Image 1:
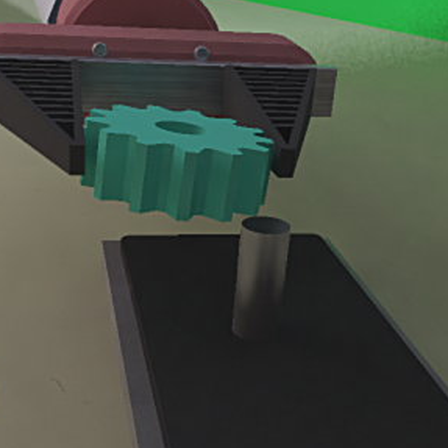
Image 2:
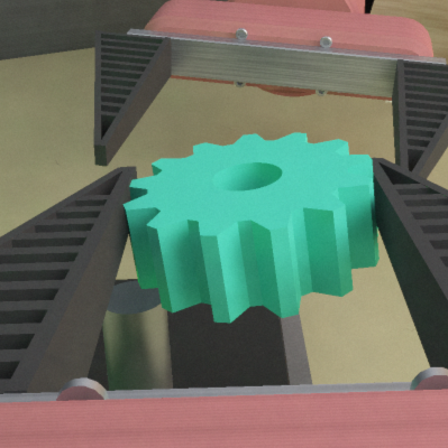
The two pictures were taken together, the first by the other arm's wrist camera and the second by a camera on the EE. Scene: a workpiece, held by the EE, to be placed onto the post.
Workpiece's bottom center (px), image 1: [172, 190]
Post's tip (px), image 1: [266, 225]
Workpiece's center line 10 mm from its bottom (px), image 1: [178, 153]
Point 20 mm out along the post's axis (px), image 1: [273, 154]
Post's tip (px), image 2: [133, 296]
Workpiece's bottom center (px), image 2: [257, 252]
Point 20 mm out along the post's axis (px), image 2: [125, 207]
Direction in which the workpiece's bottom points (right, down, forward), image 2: [0.13, 0.94, 0.30]
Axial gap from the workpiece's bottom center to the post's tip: 10 mm
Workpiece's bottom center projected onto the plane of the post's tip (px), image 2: [259, 294]
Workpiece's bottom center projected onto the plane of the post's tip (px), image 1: [171, 223]
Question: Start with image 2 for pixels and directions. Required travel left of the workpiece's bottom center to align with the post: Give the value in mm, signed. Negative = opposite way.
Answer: 26
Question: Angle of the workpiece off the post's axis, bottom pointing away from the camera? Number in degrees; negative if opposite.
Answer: 1.3
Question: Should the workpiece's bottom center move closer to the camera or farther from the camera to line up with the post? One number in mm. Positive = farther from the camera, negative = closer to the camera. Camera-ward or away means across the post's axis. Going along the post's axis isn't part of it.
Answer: 3
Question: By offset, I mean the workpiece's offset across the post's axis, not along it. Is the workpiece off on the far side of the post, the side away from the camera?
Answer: No
